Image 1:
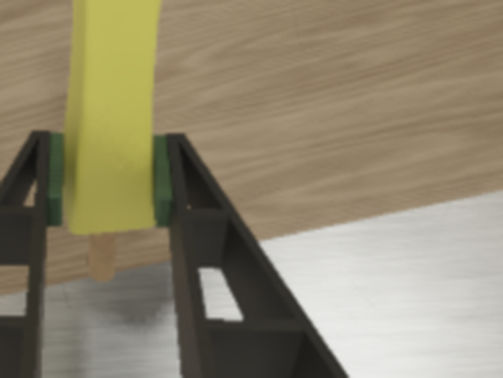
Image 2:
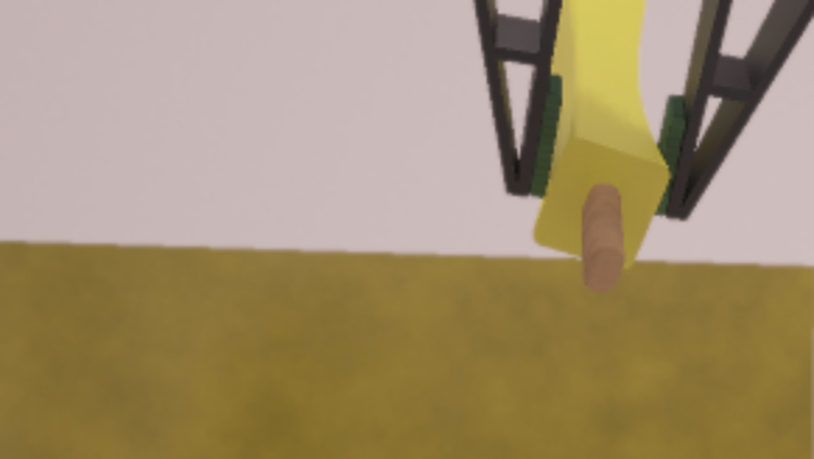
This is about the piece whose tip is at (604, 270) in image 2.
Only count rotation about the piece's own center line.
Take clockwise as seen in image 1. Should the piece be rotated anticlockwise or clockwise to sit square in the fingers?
Clockwise

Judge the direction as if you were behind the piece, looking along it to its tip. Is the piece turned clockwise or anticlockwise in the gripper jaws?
Anticlockwise

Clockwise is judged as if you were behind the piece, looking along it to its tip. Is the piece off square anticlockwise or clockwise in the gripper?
Anticlockwise
